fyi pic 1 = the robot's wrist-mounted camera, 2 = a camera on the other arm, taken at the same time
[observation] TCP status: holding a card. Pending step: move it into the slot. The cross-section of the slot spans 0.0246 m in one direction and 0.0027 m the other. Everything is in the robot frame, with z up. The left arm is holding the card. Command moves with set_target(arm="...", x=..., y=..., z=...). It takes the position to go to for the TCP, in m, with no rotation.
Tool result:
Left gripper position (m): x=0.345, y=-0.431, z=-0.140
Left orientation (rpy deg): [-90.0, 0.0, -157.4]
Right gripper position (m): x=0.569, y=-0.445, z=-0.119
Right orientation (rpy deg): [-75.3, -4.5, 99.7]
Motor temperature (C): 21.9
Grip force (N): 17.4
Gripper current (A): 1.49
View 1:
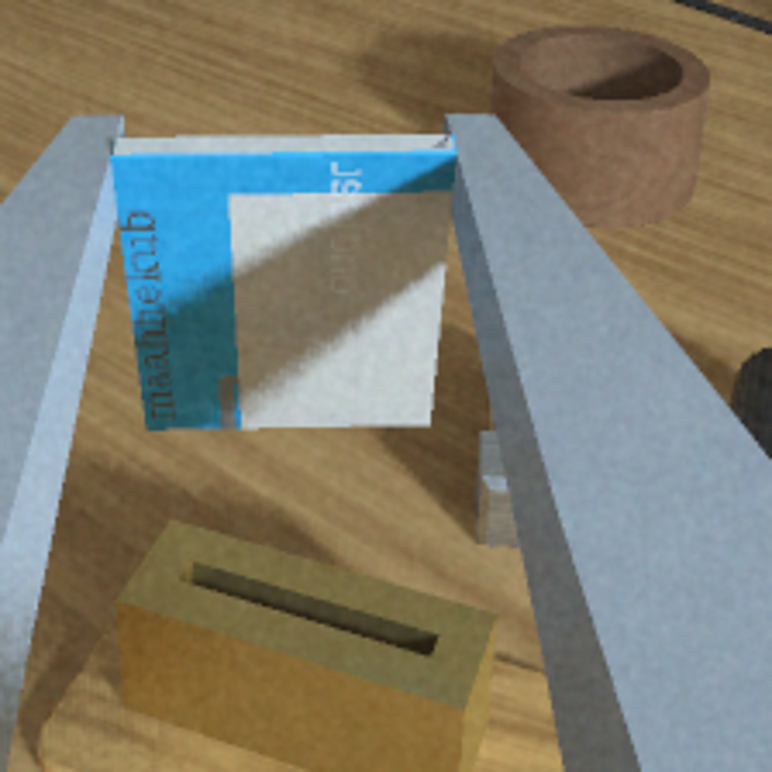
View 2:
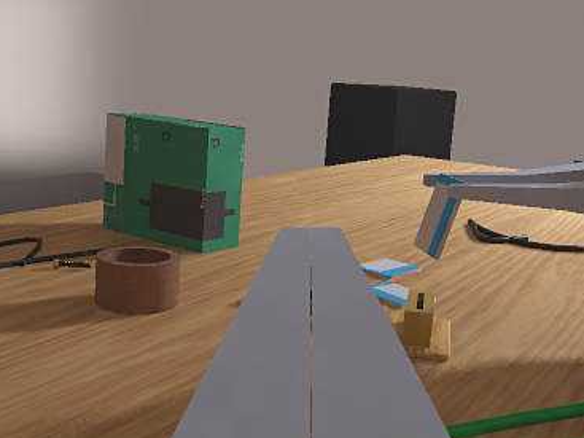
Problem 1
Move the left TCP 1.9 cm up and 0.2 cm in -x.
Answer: set_target(arm="left", x=0.343, y=-0.431, z=-0.121)
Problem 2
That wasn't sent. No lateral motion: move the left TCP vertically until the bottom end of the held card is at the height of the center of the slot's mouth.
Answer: set_target(arm="left", x=0.345, y=-0.431, z=-0.161)
